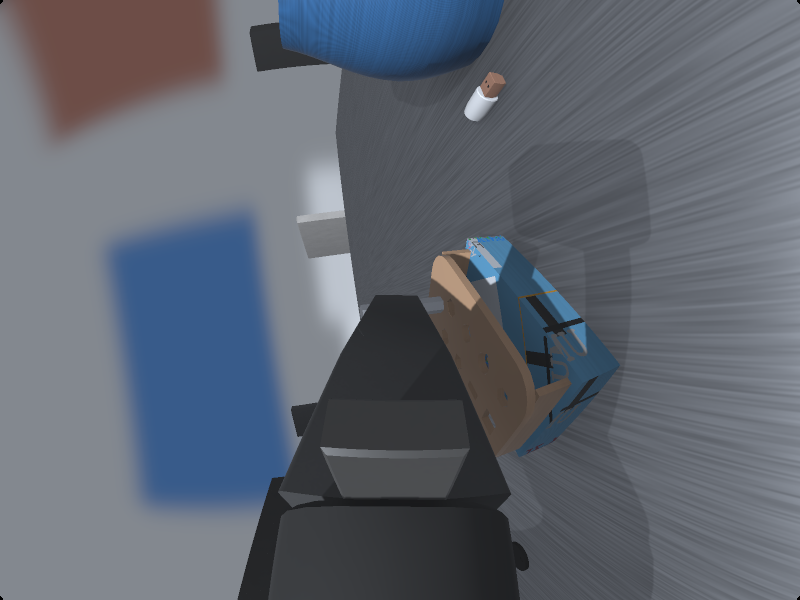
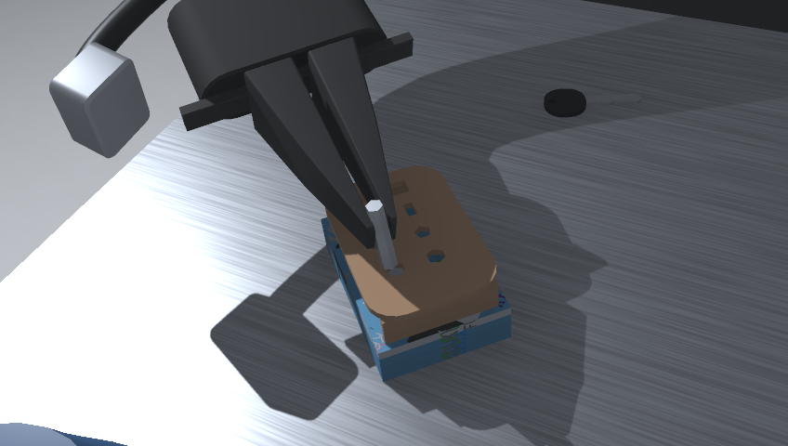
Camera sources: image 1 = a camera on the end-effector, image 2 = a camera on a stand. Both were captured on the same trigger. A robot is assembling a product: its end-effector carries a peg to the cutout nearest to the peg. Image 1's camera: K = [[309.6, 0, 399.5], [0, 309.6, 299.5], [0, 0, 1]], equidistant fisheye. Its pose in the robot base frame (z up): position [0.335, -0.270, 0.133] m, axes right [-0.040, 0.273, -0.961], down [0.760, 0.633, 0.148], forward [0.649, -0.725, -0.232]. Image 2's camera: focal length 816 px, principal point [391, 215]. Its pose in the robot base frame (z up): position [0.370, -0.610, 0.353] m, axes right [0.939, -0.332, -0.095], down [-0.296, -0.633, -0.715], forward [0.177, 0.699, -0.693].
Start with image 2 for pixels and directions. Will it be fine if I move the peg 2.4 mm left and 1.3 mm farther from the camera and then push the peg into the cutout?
Not yet. That move goes the wrong way. Tilt the peg's tail end 5° right, pivoting on its tip. Turn it 5° clockwise, as seen from its tail end. Shift the peg 2.4 mm right and 1.3 mm farther from the camera. Then slide it straight in.
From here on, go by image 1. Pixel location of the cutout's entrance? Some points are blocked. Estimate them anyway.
[450, 308]
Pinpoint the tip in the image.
[440, 304]
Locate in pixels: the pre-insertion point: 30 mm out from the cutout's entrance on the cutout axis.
[388, 318]
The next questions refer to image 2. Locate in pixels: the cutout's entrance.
[395, 269]
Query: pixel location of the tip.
[389, 263]
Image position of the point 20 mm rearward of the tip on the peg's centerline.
[381, 233]
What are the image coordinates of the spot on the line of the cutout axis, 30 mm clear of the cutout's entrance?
[389, 222]
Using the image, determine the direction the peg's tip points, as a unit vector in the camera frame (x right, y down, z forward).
[0.18, 0.70, 0.69]
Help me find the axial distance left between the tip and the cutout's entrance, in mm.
5.4
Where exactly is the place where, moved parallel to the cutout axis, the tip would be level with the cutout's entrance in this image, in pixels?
[390, 271]
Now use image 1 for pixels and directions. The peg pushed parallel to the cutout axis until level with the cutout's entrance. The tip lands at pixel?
[451, 302]
